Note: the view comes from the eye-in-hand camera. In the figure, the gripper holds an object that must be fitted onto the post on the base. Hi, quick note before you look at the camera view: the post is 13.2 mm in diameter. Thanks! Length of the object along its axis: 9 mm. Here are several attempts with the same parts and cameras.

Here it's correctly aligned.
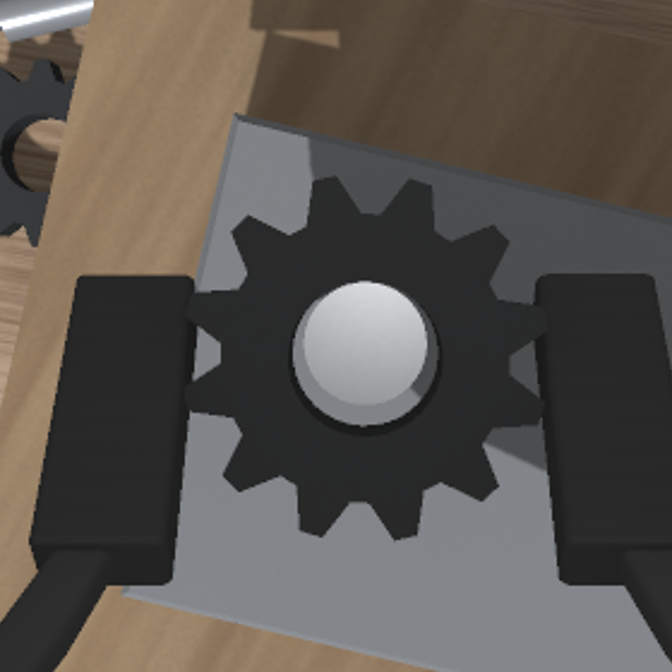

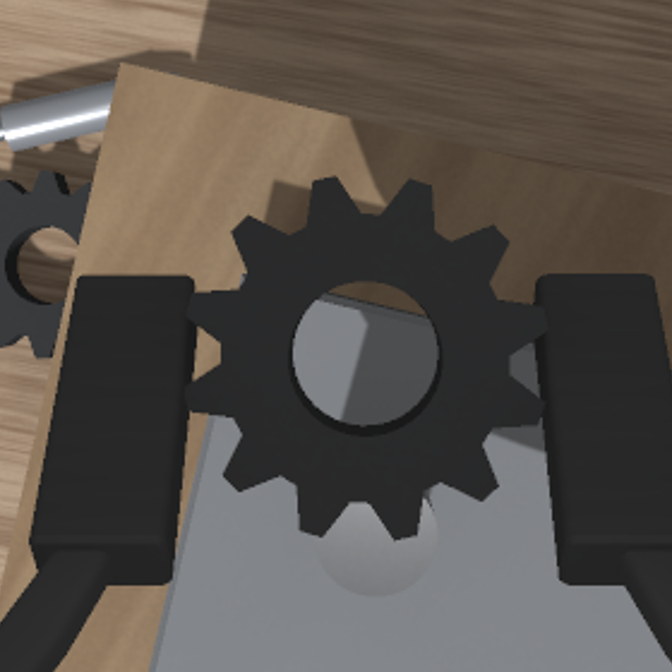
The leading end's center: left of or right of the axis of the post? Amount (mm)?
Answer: 1 mm left
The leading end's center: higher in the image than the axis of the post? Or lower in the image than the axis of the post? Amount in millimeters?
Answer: 20 mm higher
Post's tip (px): [375, 535]

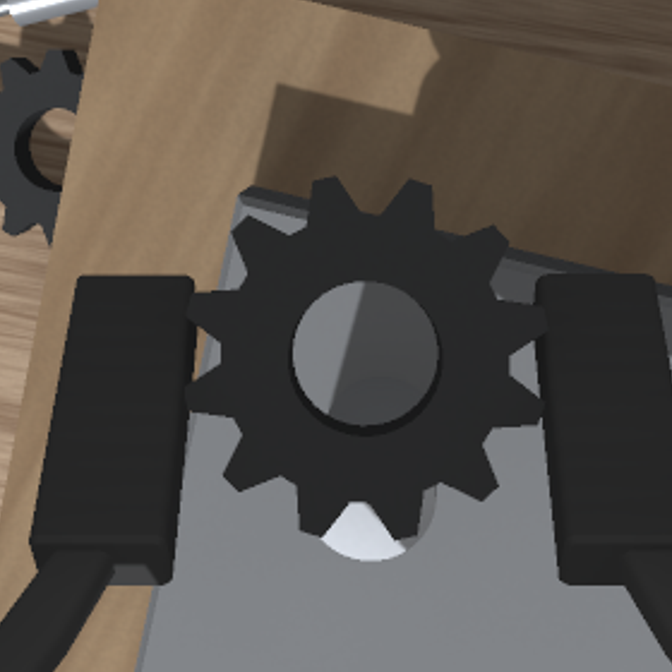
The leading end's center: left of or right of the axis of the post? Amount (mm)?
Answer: 0 mm
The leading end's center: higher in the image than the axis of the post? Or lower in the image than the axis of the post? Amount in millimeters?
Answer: 15 mm higher
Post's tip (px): [369, 497]

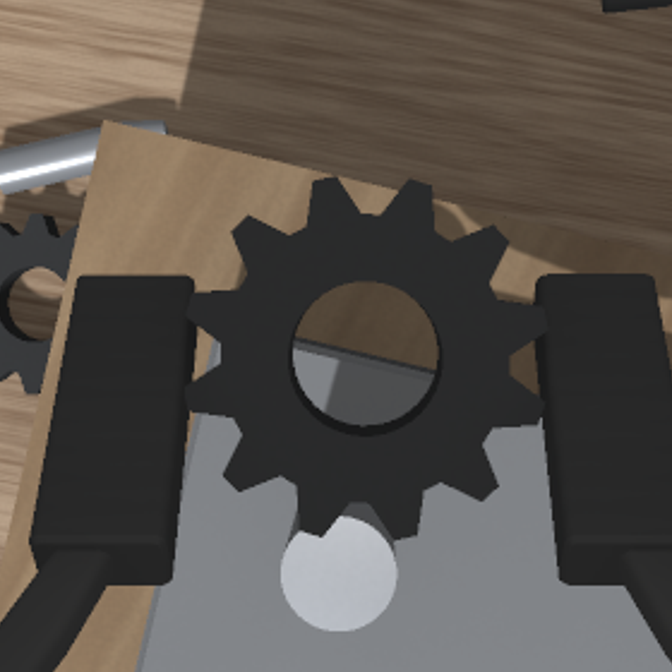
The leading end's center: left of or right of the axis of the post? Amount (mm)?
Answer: 3 mm right
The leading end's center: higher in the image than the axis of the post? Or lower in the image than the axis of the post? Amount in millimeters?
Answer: 26 mm higher
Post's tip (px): [338, 574]

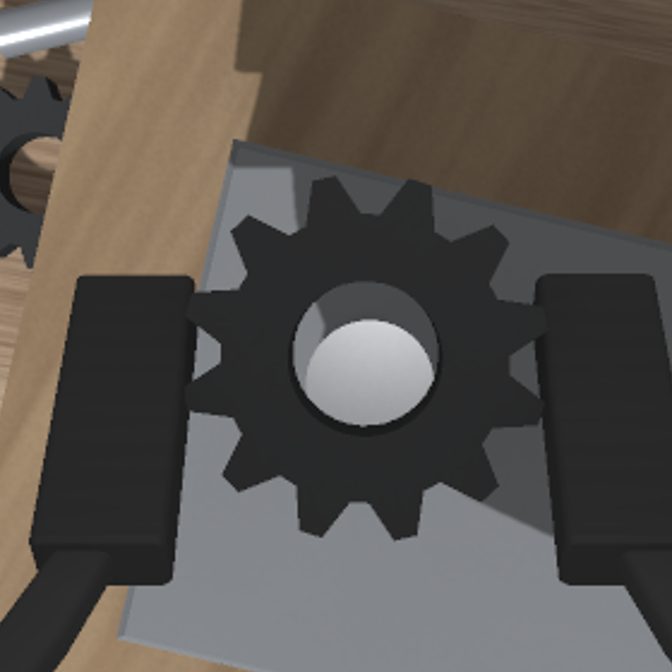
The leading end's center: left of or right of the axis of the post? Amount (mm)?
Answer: 0 mm
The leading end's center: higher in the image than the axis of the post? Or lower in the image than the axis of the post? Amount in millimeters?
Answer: 4 mm higher
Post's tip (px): [369, 384]

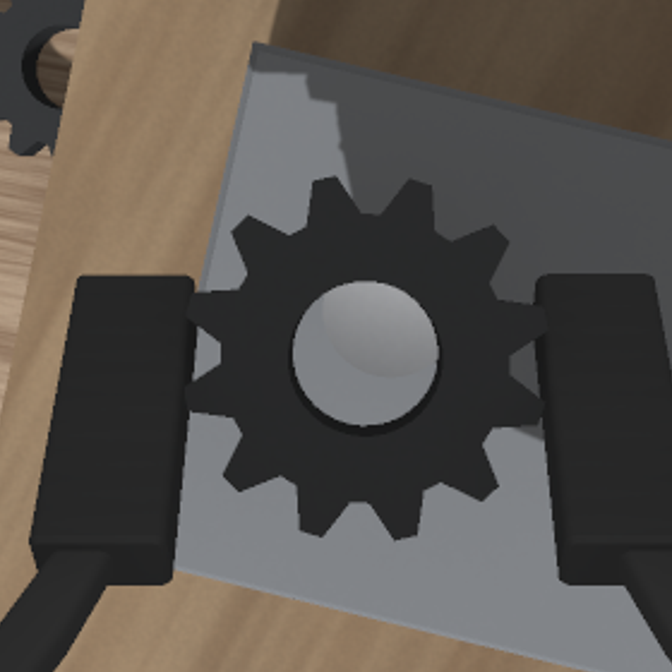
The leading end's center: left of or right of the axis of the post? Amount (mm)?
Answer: 2 mm left
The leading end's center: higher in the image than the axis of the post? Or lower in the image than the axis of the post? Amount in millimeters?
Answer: 4 mm lower
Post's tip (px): [390, 310]

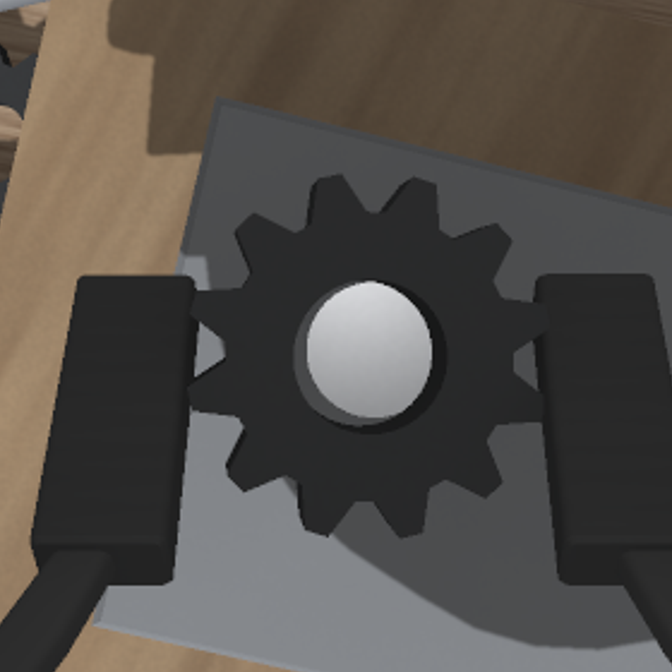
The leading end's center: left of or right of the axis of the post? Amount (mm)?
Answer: 2 mm left
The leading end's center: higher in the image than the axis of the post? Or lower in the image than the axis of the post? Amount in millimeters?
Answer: 0 mm
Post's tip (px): [374, 350]

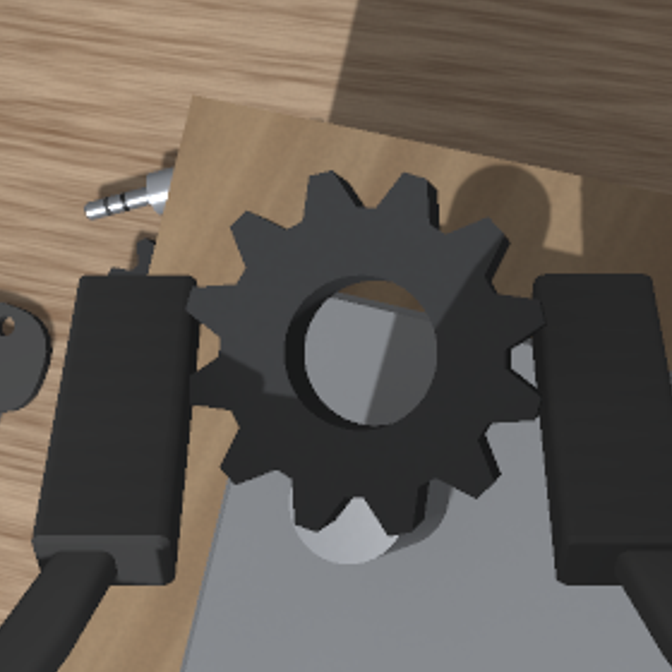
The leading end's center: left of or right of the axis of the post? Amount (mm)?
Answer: 8 mm right
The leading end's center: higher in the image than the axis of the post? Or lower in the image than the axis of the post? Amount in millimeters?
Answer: 15 mm higher
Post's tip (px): [347, 503]
